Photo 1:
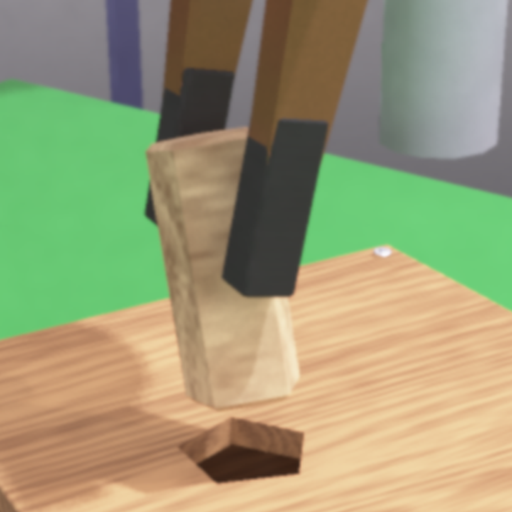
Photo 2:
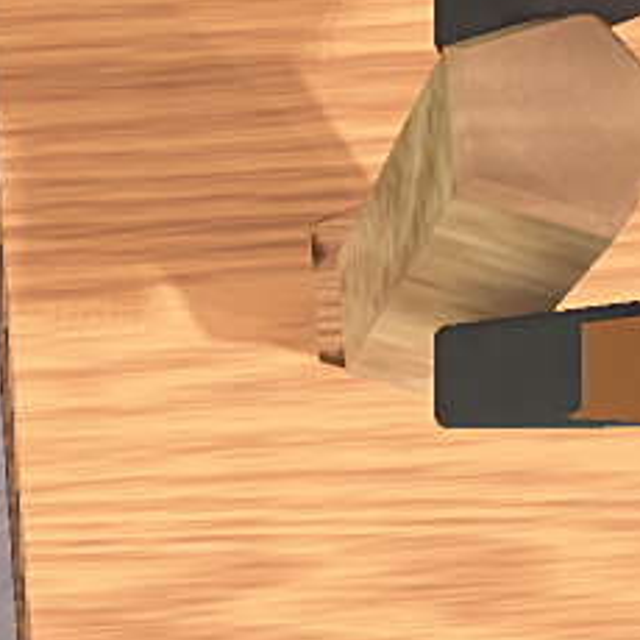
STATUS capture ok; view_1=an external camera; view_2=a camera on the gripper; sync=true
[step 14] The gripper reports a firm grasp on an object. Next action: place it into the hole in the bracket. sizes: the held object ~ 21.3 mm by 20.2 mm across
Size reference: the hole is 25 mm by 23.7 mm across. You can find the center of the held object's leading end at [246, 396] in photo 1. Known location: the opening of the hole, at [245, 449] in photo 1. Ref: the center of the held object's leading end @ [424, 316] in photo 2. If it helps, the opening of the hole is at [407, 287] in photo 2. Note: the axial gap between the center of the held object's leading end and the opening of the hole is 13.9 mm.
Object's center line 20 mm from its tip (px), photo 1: [229, 288]
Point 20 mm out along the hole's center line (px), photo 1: [244, 355]
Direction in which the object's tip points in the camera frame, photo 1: [0.17, 0.97, 0.17]
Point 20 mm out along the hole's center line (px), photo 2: [458, 271]
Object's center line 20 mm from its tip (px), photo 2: [474, 243]
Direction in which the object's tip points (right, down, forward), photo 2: [-0.03, 0.28, 0.96]
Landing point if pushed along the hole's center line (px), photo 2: [391, 325]
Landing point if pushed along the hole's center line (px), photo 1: [246, 462]
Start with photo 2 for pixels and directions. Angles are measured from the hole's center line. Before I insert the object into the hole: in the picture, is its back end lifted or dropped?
Lifted
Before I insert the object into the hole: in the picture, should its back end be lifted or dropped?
Dropped
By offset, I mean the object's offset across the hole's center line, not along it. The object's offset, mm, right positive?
-2 mm
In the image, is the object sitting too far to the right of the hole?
No
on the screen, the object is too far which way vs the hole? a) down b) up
a
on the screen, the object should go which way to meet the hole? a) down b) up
b
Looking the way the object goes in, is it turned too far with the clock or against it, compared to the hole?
With it
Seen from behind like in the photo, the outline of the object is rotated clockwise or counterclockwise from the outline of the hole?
clockwise
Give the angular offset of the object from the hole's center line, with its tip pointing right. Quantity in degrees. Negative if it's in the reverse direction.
1
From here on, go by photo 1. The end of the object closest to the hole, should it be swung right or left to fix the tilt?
It should be swung left.
